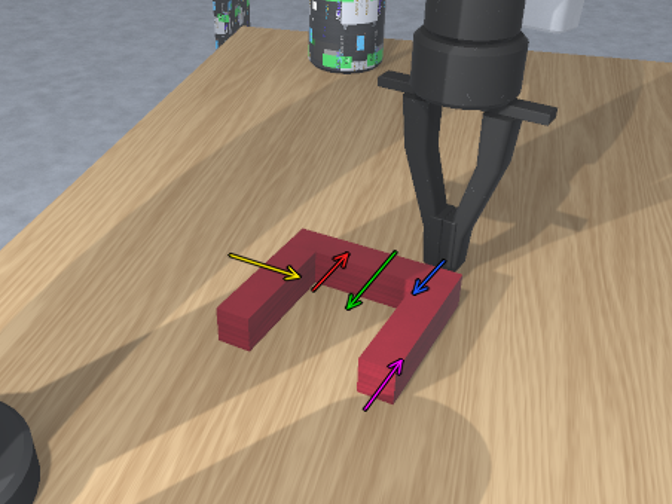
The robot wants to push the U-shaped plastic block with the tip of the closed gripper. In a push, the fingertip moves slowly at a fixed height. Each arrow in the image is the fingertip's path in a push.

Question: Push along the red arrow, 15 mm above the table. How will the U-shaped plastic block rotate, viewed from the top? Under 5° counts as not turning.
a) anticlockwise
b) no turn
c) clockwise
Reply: c
